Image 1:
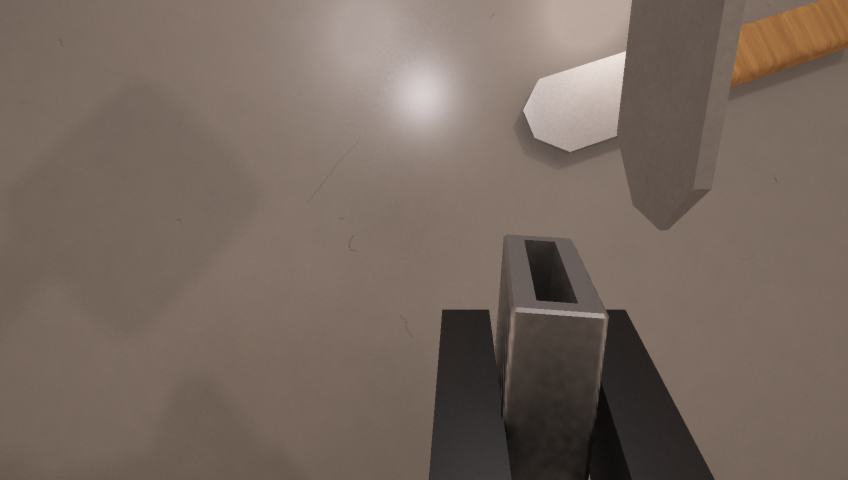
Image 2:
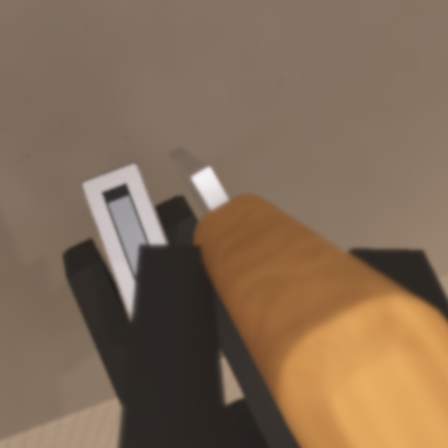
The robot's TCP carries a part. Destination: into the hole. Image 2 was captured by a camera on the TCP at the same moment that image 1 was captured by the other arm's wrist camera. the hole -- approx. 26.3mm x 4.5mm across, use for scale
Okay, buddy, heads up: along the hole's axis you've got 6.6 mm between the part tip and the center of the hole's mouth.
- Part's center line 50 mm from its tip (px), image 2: x=251, y=261
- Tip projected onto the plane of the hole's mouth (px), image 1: x=642, y=265
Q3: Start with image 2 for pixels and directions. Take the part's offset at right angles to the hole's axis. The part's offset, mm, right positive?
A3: 11 mm
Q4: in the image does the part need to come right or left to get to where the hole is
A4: left
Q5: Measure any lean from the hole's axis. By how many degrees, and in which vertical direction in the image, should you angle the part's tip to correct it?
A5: 9° down
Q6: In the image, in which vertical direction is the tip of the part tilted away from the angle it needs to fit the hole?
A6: Up
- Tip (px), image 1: x=649, y=216
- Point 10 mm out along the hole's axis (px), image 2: x=141, y=261
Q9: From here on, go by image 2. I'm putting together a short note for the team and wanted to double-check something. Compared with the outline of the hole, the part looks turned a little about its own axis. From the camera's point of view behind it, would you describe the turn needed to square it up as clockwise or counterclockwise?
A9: Clockwise
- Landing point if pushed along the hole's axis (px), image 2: x=205, y=212
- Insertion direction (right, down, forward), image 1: [-0.04, 0.96, 0.26]
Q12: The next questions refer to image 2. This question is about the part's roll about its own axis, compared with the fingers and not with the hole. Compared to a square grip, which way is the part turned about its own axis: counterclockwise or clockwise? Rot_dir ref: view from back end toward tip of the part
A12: Counterclockwise
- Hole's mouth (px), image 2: x=141, y=261
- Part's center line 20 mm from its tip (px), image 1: x=671, y=59
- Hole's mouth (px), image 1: x=547, y=266
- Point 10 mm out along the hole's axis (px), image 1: x=554, y=190
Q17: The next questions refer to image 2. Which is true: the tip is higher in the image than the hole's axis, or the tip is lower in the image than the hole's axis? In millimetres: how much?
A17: Higher, 8 mm
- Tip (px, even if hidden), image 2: x=208, y=211
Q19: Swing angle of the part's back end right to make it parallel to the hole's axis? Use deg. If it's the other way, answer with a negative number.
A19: -1
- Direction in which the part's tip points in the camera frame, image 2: [0.01, -0.03, 1.00]
